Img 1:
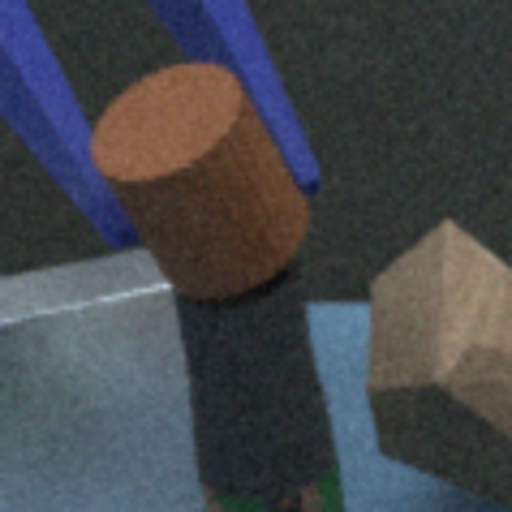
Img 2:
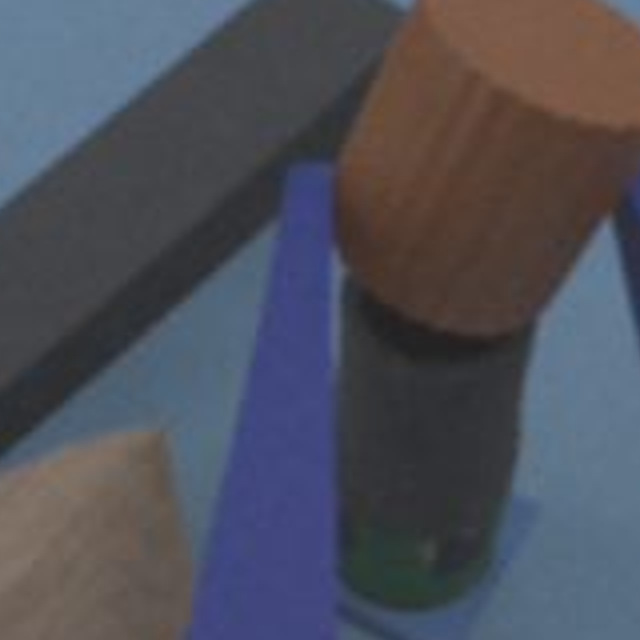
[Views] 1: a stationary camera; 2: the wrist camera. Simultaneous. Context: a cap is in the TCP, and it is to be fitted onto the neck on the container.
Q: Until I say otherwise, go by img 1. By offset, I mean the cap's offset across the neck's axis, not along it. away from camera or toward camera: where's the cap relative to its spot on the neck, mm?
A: toward camera, 1.6 mm
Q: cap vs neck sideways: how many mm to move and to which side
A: 0.9 mm, left
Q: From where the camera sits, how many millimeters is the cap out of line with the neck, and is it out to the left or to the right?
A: 0.9 mm, to the right
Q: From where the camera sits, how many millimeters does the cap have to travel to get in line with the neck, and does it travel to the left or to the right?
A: 0.9 mm, to the left
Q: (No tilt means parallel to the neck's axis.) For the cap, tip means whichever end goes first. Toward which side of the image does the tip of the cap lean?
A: Right
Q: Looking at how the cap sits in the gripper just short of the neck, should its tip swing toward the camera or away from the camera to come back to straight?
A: Its tip should swing 13° toward the camera.
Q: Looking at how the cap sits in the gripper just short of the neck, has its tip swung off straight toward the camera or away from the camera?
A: Its tip has swung 13° away from the camera.
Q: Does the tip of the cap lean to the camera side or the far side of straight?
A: It leans to the far side, by 13°.
